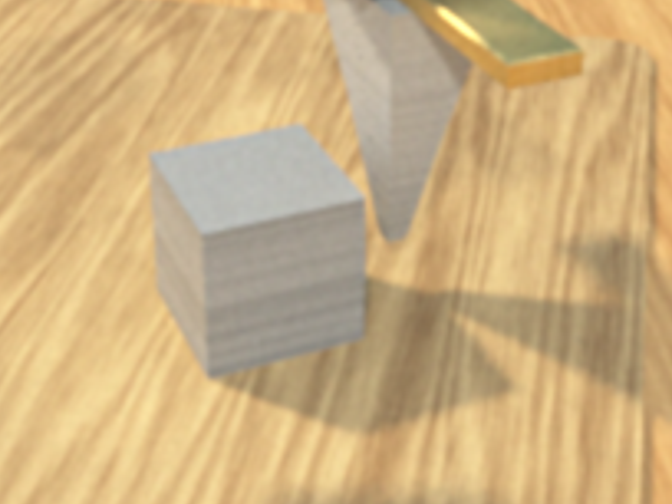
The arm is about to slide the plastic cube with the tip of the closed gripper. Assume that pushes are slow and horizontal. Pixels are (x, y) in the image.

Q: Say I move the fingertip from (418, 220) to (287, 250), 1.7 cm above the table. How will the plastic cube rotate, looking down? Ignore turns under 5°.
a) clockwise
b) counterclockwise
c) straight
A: c
